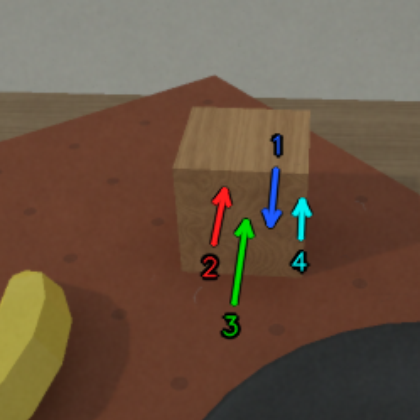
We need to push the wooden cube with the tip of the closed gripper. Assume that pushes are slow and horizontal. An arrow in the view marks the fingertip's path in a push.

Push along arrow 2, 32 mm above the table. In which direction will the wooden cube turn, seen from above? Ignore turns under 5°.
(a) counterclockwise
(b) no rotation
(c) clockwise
c
